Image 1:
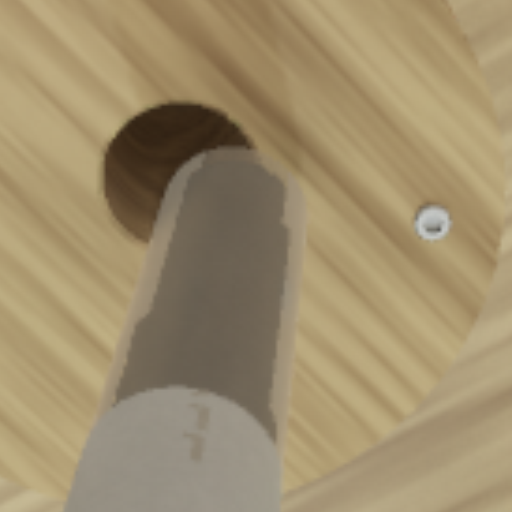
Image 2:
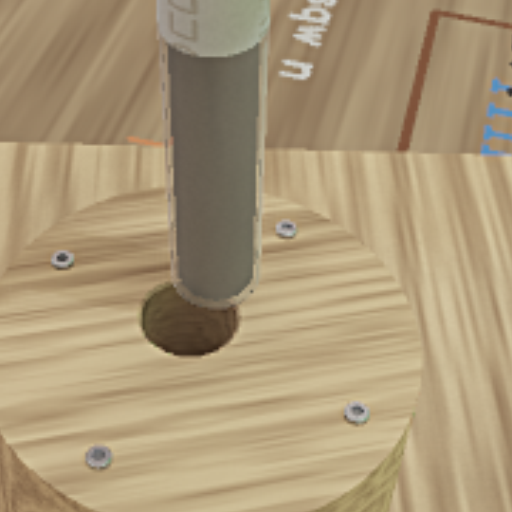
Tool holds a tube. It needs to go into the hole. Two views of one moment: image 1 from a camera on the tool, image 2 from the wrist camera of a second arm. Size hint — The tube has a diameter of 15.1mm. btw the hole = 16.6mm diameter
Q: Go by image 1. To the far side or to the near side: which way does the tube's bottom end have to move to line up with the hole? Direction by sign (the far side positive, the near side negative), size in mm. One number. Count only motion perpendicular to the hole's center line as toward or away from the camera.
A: -2
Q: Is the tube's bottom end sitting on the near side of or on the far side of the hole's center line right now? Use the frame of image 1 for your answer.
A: far side
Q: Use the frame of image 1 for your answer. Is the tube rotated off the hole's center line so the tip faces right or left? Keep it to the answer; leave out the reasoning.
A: right
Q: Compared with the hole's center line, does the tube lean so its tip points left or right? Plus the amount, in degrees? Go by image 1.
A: 5 deg right
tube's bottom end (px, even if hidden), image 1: (235, 213)
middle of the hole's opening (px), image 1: (179, 179)
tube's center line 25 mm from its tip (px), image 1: (215, 310)
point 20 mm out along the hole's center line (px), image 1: (178, 250)
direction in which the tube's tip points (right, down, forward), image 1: [0.09, -0.43, 0.90]
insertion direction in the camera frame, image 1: [0.00, -0.43, 0.90]
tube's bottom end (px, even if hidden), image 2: (215, 276)
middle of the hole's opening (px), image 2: (189, 316)
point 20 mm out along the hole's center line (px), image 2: (192, 233)
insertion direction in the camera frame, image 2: [-0.05, 0.74, 0.67]
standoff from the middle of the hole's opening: 6 mm
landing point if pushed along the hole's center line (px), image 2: (214, 298)
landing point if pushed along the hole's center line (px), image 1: (234, 194)
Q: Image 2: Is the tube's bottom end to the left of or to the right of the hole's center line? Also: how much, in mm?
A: 4 mm right
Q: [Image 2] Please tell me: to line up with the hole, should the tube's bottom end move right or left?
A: left
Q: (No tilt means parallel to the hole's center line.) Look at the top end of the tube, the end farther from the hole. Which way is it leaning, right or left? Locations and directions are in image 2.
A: Left
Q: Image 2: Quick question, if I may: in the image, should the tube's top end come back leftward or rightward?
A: It should come back 3° rightward.
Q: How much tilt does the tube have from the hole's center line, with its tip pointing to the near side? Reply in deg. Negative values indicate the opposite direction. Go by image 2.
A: -5
